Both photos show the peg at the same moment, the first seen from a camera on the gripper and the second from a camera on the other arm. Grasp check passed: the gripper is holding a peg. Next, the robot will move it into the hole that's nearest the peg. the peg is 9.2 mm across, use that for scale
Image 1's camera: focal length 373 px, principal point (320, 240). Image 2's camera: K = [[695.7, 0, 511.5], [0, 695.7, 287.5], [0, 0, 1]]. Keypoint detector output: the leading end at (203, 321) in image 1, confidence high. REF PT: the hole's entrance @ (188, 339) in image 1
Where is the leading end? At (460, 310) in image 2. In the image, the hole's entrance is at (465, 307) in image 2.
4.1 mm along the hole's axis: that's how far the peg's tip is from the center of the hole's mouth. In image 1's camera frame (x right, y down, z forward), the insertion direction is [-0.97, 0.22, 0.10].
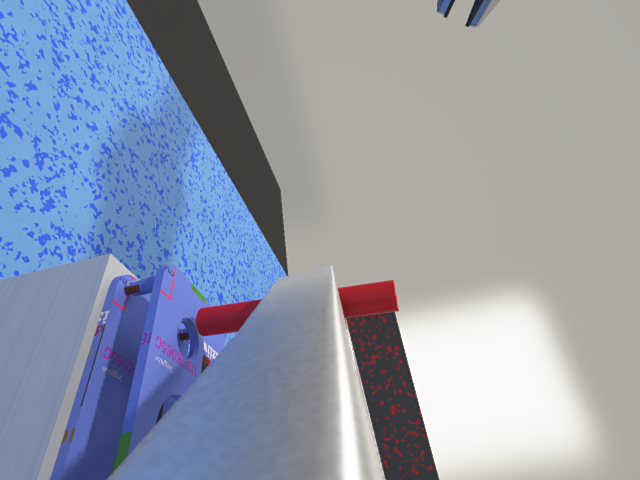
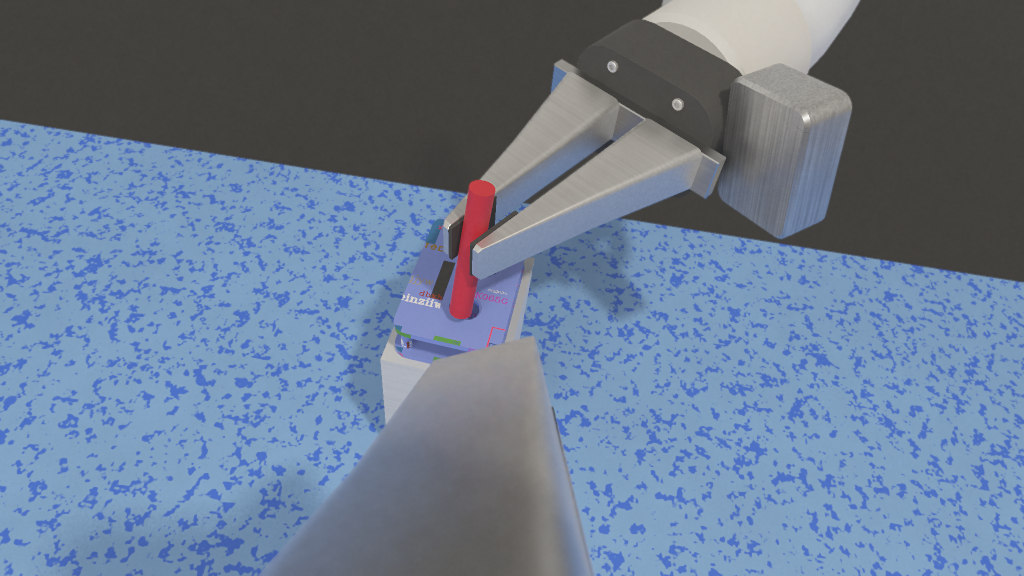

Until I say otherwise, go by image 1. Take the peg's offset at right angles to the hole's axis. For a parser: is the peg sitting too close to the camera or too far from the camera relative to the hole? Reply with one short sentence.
It is too far from the camera.

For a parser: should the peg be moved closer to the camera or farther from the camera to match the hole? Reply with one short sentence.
It should be moved closer to the camera.

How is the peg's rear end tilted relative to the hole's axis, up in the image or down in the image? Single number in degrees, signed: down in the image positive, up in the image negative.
4

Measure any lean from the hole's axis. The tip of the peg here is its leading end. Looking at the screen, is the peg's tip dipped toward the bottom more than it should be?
No

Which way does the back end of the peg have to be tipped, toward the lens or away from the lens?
Away from the lens
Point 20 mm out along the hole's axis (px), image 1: (248, 326)
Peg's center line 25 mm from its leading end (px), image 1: (275, 311)
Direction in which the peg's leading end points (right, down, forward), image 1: [-0.96, 0.17, 0.21]
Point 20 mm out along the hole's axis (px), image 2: (467, 275)
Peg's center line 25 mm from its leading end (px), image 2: (468, 266)
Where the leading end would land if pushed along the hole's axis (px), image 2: (460, 316)
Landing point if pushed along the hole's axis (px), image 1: (191, 324)

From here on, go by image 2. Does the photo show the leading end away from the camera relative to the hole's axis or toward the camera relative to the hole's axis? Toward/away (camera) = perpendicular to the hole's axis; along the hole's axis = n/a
Toward

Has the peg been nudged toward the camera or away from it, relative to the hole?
Toward it
